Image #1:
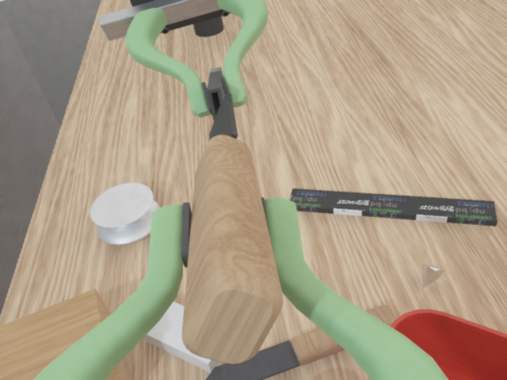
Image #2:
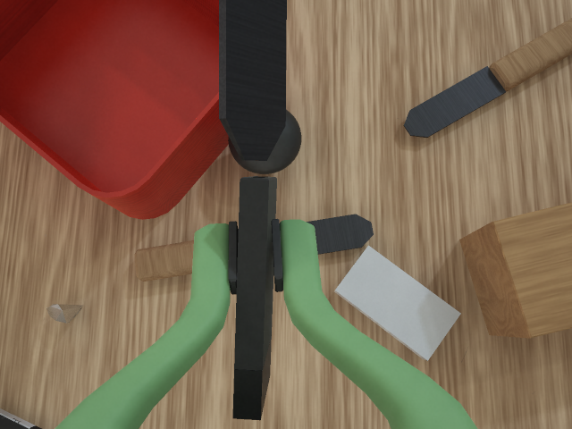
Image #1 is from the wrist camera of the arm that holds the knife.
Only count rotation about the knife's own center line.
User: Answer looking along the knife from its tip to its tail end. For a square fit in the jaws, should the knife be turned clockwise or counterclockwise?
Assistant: Clockwise

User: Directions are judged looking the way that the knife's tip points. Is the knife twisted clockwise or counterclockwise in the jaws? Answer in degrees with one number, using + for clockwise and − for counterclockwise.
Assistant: 26

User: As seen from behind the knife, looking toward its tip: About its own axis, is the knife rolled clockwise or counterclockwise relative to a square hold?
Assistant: Clockwise

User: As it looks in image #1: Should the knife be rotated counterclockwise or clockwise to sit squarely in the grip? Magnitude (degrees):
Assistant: Counterclockwise, 26 degrees
